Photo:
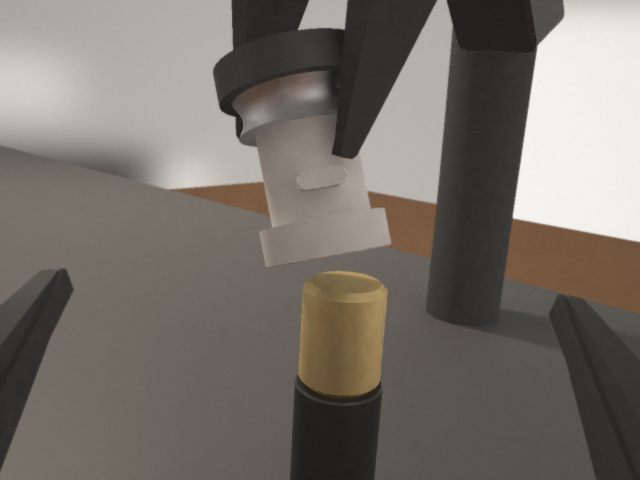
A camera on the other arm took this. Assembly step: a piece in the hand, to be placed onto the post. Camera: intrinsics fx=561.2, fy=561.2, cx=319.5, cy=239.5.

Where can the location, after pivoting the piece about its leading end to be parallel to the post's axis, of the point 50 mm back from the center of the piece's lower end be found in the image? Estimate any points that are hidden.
[340, 68]
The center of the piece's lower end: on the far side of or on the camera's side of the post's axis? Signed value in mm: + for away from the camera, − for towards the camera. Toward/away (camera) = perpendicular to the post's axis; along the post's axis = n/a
-6
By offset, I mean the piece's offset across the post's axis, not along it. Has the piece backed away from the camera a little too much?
No
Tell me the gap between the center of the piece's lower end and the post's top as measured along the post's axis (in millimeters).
9 mm
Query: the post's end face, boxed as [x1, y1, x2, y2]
[310, 271, 381, 293]
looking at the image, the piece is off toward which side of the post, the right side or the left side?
the left side
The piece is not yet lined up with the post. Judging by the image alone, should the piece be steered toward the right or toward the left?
Toward the right
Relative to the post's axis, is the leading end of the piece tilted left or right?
right
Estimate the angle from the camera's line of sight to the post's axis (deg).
72°
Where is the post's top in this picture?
[345, 281]
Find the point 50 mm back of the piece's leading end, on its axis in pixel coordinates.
[295, 80]
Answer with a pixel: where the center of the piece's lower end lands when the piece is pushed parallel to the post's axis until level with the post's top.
[326, 286]
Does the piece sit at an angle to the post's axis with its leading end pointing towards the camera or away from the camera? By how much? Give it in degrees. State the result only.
towards, 14°
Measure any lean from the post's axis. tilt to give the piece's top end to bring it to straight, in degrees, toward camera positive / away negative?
+14°
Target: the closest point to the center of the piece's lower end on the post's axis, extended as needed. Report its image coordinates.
[347, 252]
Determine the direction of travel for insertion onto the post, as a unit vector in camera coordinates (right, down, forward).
[-0.06, 0.97, 0.24]
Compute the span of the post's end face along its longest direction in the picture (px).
71 px
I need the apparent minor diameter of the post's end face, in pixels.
22 px
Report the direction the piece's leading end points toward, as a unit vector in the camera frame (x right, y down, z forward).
[0.19, 0.98, -0.02]
